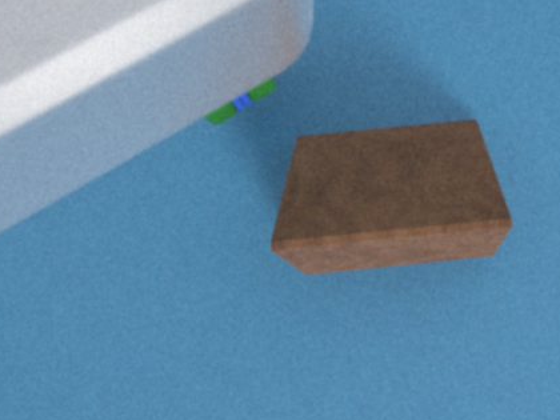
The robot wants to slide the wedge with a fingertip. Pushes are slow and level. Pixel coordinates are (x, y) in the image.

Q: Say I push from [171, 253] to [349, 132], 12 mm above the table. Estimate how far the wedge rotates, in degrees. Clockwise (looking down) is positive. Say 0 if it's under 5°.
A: 44
